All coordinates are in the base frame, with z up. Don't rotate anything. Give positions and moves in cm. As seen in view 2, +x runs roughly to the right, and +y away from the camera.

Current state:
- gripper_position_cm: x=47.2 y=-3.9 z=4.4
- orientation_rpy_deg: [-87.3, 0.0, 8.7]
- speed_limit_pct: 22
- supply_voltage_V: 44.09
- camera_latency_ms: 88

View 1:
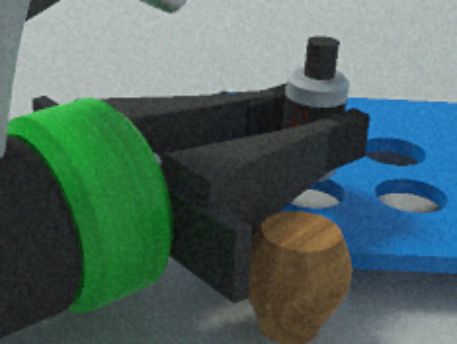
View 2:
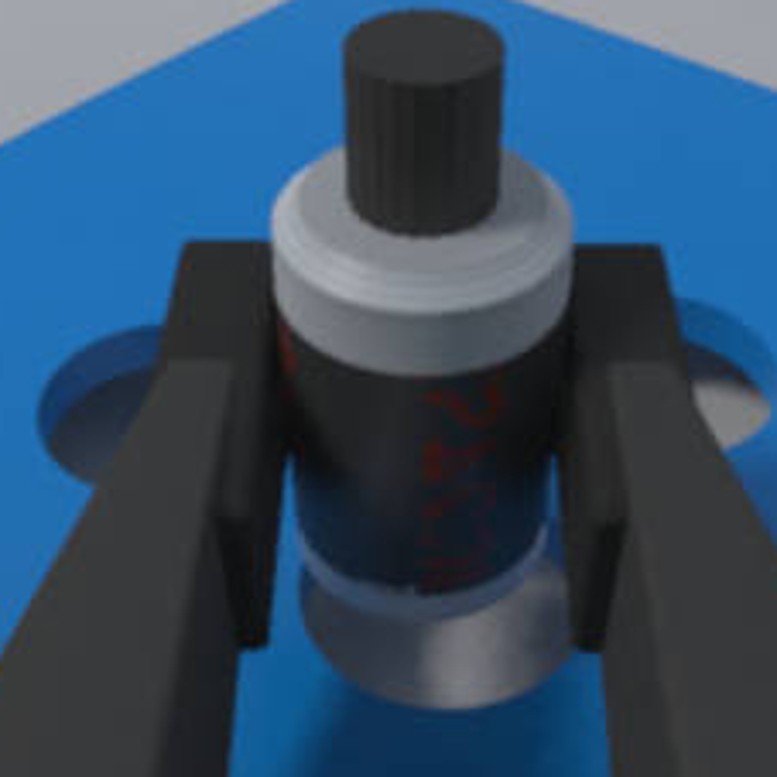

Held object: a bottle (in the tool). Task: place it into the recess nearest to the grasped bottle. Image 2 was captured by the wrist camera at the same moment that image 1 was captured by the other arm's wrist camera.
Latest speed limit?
22%

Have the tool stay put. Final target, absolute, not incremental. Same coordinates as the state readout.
x=47.2 y=-3.9 z=4.4

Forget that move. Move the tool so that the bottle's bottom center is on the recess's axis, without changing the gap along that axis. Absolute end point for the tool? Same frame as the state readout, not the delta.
x=47.4 y=-3.9 z=4.4
